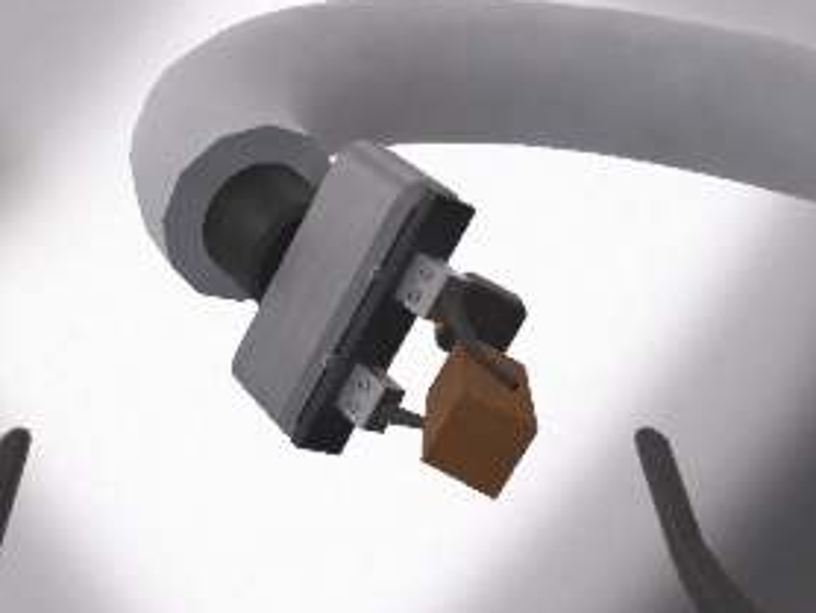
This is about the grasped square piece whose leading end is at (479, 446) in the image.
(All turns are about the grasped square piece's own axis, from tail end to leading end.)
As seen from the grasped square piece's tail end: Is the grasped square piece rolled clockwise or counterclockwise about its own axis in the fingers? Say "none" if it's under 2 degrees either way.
none
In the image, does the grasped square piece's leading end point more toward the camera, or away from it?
Toward
